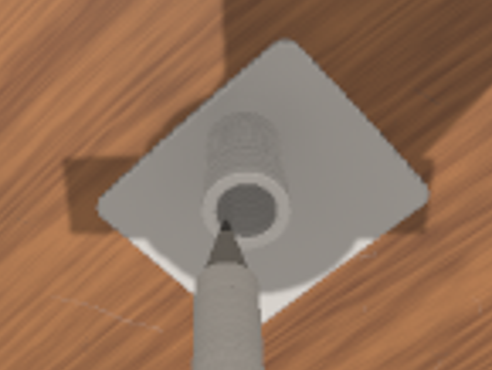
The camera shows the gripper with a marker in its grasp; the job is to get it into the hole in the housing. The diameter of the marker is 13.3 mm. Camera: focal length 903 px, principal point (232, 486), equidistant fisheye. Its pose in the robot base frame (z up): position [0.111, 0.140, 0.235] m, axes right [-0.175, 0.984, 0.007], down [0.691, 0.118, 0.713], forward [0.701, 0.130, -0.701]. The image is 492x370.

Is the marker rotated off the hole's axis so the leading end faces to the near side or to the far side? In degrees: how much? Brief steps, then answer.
If it were straight, the marker would be seen about 29° from end-on
It's seen about 34° from end-on
Its rear end leans 34 - 29 = 5° to the far side, so its leading end points to the near side
So: Near side, 5°
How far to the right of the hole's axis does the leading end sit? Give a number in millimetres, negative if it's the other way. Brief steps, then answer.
Leading end at (225, 222), hole at (246, 212)
Gap along the axis ≈ 10.2 mm
Pushed straight in, it lands at (225, 201)
Its miss has a component of 20.8 px left
Scale that way ≈ 4.23 px/mm
Offset = 20.8 / 4.23 = 4.9 mm
So: -4.9
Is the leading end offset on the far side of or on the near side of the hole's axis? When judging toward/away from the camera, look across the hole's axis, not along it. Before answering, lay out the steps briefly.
Leading end at (225, 222), hole at (246, 212)
Gap along the axis ≈ 10.2 mm
Pushed straight in, it lands at (225, 201)
Its miss has a component of 11.4 px to the near side
Scale that way ≈ 3.69 px/mm
Offset = 11.4 / 3.69 = 3.1 mm
So: Near side
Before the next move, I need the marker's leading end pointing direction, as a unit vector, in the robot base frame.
[-0.09, -0.02, -1.00]
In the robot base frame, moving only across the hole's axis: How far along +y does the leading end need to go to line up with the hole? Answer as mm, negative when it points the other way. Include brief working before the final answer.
Move right ≈ 4.9 mm, along [-0.20, 0.98, 0.00]
Move to the far side ≈ 3.1 mm, along [0.98, 0.20, 0.00]
y: 4.9 × 0.98 + 3.1 × 0.2 = 5.4 mm
So: 5.4
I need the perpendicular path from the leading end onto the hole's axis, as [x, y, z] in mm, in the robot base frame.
[2.1, 5.4, 0.0]
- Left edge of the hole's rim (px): (216, 213)
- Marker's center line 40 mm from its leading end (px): (227, 336)
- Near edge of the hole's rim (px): (246, 185)
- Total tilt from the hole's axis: 5°
